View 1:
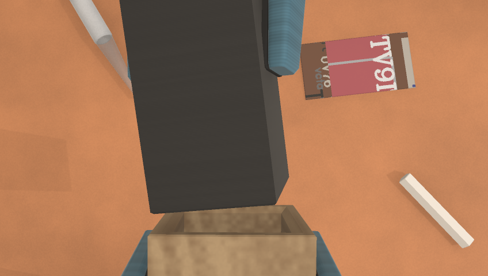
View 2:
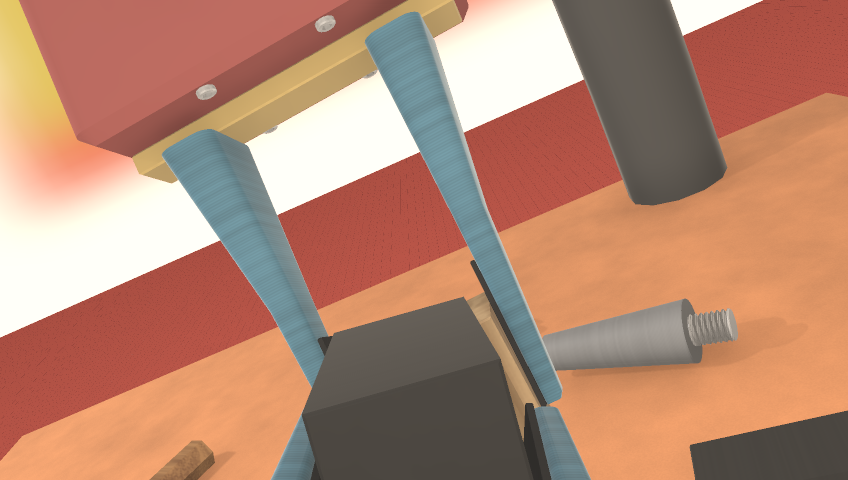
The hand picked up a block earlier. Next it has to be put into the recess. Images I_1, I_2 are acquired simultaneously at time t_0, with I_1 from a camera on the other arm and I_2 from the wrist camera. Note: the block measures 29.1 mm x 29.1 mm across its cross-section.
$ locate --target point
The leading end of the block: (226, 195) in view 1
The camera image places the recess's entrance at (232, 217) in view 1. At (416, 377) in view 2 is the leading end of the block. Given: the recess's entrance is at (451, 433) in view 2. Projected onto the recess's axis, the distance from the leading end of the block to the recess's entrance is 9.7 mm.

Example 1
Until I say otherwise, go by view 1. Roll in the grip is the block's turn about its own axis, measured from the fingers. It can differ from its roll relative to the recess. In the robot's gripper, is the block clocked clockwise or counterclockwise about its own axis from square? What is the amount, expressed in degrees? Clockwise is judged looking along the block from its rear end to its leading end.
15.5° counterclockwise
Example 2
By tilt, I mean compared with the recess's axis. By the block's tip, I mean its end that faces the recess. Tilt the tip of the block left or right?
Left
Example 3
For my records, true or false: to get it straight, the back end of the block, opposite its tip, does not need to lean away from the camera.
False
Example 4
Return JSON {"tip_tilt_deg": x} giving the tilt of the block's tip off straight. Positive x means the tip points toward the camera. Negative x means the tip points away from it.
{"tip_tilt_deg": -2.8}
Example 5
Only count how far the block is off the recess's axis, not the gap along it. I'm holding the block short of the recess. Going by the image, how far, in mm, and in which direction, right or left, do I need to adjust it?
1.7 mm, right
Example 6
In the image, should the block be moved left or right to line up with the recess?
Right
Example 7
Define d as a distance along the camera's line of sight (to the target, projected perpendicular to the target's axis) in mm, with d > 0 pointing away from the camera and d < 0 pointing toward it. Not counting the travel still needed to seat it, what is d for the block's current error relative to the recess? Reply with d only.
-18.8
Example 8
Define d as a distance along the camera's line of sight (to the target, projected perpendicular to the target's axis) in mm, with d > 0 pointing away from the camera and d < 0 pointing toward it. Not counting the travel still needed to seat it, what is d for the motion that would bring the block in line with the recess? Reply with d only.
18.8
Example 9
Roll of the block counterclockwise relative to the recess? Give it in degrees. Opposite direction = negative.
-12.7
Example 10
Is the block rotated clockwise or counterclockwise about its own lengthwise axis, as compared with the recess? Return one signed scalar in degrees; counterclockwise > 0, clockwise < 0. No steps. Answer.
-12.7
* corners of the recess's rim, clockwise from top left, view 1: (184, 206), (281, 207), (294, 230), (170, 230)
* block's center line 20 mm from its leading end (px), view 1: (216, 116)
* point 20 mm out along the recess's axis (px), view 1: (233, 150)
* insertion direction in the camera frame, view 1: [-0.01, 1.00, 0.03]
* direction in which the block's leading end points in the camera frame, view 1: [0.12, 0.99, 0.08]
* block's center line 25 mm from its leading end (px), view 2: (420, 412)
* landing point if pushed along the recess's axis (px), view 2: (419, 362)
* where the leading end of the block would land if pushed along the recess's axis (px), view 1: (226, 232)
